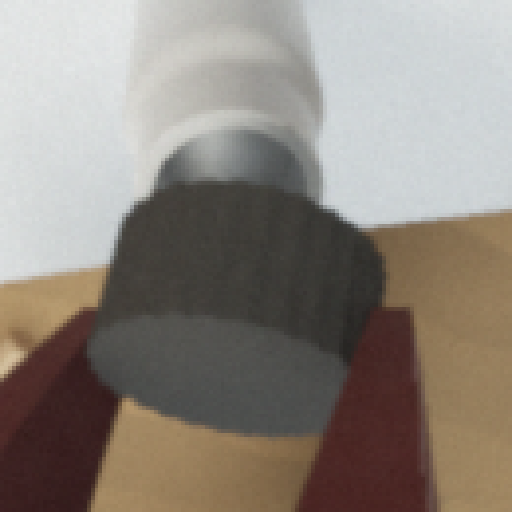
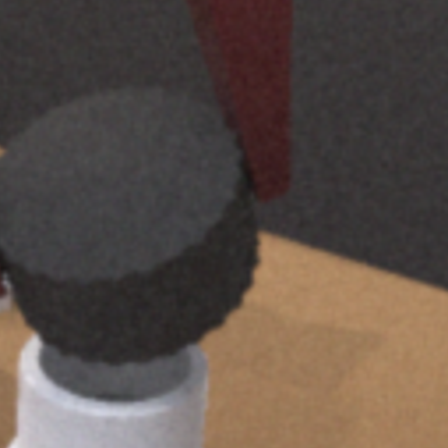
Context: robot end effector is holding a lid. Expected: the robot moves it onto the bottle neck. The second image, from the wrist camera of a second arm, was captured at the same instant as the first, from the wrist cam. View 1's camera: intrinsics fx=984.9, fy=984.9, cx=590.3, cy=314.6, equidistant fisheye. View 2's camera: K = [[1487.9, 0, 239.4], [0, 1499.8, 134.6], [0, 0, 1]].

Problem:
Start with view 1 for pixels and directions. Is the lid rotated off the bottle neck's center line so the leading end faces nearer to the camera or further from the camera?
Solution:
Nearer
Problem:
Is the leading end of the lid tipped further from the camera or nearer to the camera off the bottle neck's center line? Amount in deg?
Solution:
Nearer, 20 degrees
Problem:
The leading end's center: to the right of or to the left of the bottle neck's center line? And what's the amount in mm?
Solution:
Right, 1.8 mm
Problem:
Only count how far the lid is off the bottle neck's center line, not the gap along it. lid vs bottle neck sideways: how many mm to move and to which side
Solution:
1.8 mm, left
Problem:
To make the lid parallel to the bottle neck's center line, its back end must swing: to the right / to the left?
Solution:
Right
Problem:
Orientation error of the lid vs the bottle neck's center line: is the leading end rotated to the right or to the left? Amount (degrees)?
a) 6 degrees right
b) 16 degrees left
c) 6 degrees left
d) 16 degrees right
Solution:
d
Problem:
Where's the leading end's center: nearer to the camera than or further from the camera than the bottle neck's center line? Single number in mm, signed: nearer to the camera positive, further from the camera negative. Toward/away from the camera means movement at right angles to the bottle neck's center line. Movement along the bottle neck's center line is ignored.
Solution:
0.6
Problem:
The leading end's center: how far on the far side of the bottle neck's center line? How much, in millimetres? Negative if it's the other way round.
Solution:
-0.6
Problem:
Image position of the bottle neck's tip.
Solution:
(229, 195)
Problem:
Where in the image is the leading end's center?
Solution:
(251, 260)
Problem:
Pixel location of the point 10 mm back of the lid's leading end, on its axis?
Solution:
(235, 341)
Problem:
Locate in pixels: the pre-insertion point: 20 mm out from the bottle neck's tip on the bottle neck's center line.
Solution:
(240, 307)
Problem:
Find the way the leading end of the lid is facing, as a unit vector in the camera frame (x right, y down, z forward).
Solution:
[0.01, -0.88, 0.47]
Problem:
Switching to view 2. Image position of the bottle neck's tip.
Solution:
(115, 359)
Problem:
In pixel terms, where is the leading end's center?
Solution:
(137, 263)
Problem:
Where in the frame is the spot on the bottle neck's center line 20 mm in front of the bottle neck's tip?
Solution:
(125, 214)
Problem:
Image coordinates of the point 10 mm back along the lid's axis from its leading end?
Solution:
(119, 207)
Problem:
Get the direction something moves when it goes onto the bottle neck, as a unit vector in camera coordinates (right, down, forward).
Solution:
[-0.09, 0.91, 0.39]
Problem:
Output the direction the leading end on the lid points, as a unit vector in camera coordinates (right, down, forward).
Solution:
[0.15, 0.71, 0.69]
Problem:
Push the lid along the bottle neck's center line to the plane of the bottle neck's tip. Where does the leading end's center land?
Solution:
(130, 357)
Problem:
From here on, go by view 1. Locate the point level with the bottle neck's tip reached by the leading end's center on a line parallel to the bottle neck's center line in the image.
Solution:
(244, 190)
